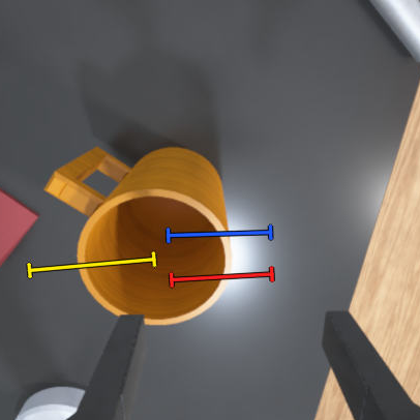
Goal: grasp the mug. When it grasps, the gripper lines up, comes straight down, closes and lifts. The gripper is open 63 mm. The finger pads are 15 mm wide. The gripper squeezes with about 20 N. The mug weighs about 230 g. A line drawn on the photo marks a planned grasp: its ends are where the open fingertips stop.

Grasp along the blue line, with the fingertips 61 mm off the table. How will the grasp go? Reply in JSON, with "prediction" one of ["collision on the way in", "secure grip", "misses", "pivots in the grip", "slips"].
{"prediction": "secure grip"}
